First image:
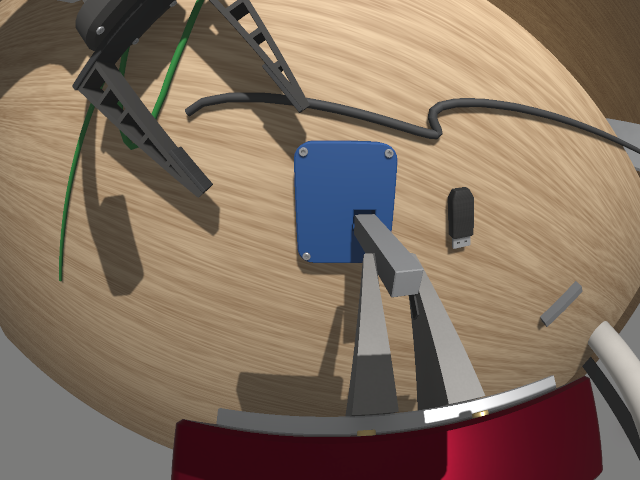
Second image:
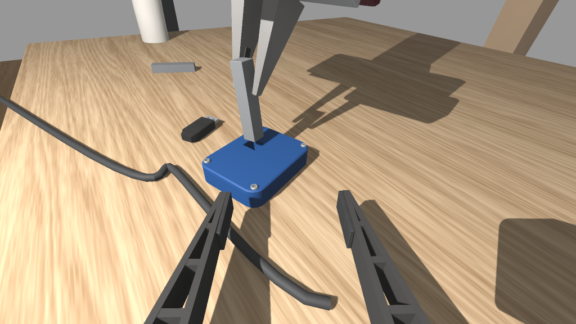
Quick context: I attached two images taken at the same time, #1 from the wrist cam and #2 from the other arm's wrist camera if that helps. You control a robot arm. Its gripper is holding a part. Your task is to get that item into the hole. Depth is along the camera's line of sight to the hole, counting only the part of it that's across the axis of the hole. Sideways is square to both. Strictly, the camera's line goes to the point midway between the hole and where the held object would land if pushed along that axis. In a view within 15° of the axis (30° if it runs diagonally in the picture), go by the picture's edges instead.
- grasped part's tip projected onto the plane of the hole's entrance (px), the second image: (254, 144)
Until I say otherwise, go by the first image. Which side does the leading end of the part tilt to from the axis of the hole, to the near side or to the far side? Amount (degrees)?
near side, 3°
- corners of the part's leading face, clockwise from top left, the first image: (355, 215), (373, 214), (372, 232), (354, 232)
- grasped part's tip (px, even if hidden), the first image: (364, 223)
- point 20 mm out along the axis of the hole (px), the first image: (369, 234)
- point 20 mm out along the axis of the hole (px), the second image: (253, 122)
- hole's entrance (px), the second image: (254, 143)
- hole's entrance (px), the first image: (364, 220)
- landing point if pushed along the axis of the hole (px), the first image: (362, 220)
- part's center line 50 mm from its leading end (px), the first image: (397, 268)
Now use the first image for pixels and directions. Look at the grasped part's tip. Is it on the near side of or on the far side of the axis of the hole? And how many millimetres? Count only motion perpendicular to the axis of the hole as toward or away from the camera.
near side, 0.8 mm
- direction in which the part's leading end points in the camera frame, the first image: [-0.14, -0.43, 0.89]
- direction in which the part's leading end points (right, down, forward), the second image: [0.08, 0.83, 0.55]
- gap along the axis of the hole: 6.2 mm
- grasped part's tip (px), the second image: (254, 138)
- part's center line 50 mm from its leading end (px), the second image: (243, 75)
